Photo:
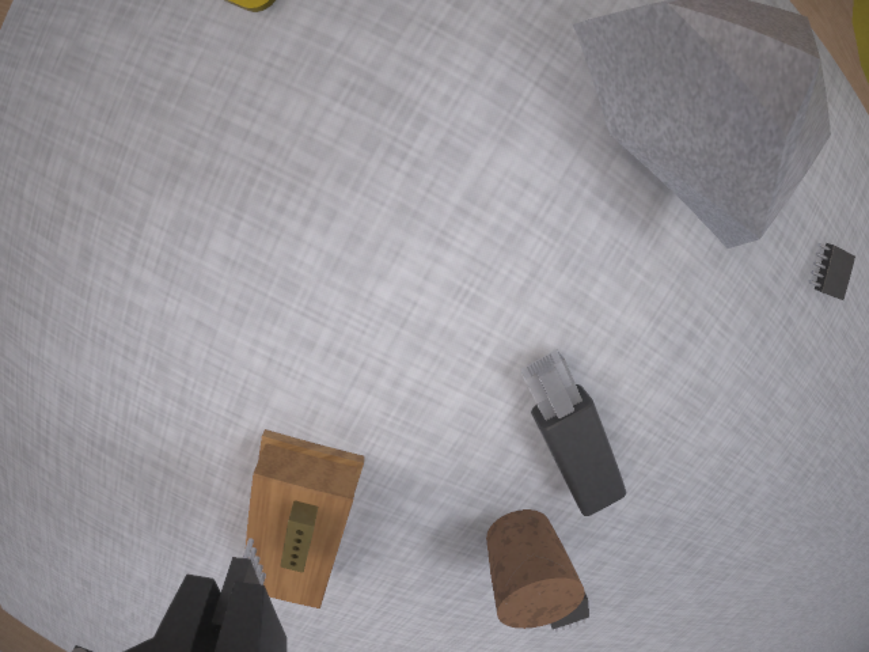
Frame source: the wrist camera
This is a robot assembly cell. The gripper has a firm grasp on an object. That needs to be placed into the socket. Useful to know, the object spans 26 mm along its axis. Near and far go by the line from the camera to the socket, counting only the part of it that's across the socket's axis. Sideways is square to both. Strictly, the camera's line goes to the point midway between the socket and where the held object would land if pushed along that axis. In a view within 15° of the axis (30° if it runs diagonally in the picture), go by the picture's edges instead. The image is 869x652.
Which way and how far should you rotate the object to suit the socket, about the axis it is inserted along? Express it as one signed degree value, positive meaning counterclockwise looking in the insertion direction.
-17°
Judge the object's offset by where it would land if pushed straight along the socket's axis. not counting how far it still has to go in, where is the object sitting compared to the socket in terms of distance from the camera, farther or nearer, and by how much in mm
nearer, 2 mm
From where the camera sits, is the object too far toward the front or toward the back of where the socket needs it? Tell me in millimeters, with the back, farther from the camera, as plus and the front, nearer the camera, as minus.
-2 mm
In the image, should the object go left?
No
